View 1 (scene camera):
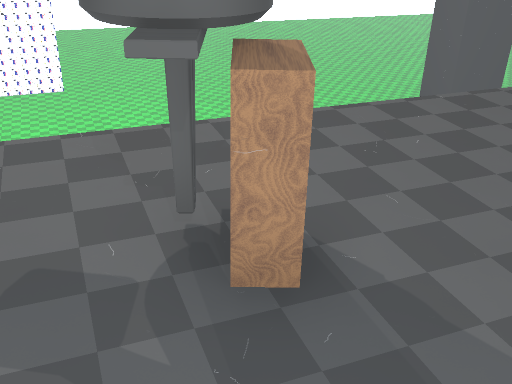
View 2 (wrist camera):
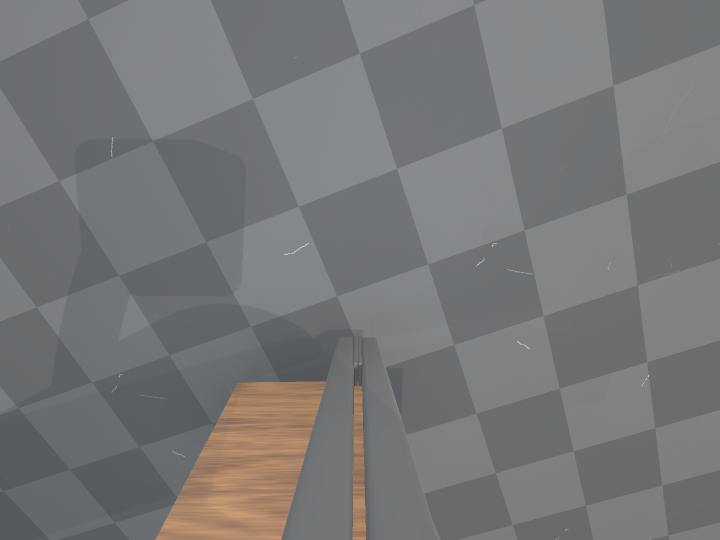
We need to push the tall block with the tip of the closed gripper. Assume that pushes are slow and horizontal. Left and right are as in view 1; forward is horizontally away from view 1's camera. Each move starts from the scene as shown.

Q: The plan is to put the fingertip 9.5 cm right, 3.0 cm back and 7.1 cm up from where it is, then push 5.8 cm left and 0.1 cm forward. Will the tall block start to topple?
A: Yes.

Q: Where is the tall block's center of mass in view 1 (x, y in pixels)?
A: (266, 162)

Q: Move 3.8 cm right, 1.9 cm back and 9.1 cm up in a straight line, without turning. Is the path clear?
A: No.
